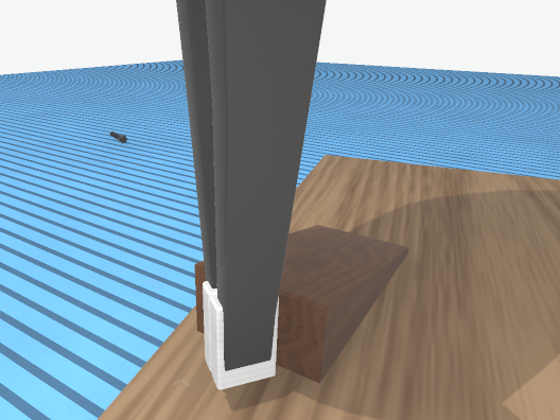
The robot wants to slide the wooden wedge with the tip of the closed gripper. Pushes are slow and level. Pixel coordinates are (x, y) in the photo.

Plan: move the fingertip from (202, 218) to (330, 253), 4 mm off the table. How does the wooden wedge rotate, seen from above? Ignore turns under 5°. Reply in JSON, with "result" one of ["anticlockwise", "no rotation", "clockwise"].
{"result": "clockwise"}
